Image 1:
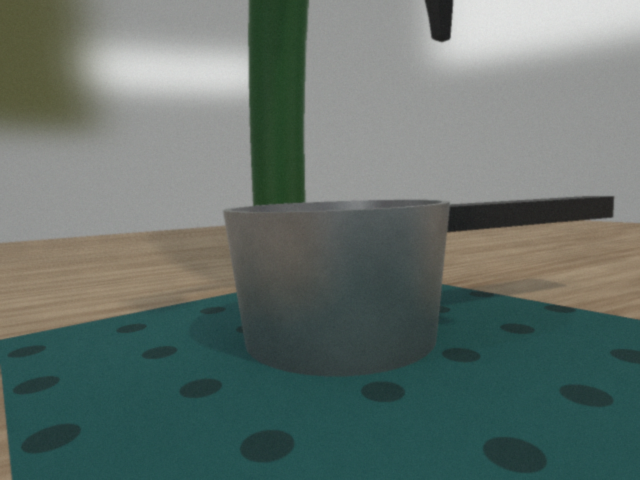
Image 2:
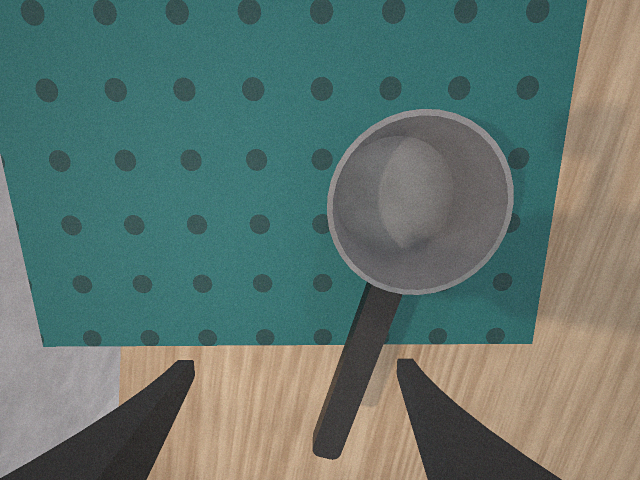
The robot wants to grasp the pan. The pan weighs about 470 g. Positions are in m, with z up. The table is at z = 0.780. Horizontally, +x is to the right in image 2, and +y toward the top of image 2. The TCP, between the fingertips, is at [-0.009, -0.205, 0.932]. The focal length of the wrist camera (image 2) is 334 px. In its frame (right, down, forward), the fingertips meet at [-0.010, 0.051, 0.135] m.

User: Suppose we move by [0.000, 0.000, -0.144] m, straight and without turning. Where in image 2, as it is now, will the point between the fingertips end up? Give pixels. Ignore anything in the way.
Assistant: [307, 261]

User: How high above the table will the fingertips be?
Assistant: 0.008 m

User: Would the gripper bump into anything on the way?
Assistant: Yes.
